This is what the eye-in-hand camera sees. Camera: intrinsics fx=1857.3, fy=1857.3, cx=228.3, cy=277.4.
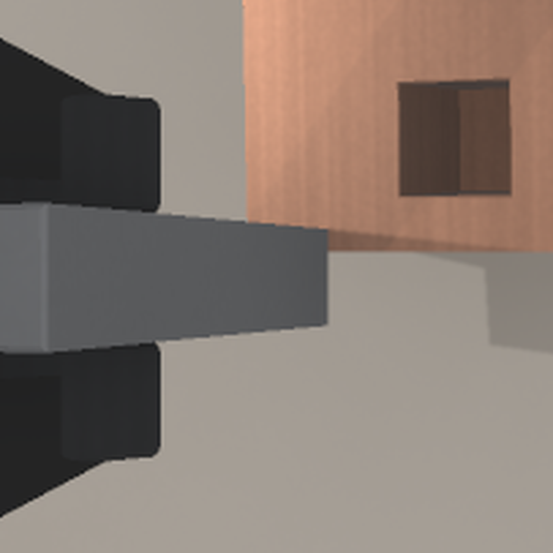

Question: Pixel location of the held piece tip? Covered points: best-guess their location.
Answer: [282, 277]
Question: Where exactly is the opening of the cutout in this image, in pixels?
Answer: [454, 138]
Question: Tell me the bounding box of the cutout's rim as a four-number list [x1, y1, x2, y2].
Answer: [398, 79, 510, 196]
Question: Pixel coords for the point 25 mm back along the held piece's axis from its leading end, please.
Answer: [199, 277]
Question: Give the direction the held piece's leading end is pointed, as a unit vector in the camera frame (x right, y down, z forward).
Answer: [0.31, 0.00, 0.95]
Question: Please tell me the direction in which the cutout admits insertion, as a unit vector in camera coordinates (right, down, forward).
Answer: [0.38, -0.06, 0.92]
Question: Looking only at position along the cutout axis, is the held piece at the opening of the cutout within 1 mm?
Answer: Yes
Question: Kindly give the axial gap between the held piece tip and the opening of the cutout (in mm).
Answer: 0.8
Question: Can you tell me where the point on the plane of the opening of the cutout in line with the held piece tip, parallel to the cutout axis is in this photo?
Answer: [285, 276]
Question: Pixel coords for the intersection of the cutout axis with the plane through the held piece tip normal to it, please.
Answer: [451, 138]
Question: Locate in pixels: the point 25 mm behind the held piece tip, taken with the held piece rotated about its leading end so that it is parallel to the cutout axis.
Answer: [179, 296]
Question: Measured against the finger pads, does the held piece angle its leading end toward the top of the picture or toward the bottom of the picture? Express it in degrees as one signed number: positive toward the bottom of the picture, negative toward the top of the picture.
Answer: 0.0
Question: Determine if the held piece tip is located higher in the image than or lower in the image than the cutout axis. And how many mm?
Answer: 11.8 mm lower
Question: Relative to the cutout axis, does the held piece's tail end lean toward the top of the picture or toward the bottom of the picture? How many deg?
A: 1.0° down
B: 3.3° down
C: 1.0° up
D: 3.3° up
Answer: D
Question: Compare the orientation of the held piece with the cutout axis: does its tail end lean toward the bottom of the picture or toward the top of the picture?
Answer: Up
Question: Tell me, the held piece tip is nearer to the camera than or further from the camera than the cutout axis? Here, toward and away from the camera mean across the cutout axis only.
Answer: Further
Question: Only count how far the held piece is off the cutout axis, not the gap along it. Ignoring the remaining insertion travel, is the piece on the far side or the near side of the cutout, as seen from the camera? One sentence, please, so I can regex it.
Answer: It is on the far side.
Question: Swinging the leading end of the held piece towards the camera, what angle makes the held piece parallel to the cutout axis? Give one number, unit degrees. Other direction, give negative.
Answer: 4.6
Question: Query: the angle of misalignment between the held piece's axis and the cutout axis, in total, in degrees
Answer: 5.7
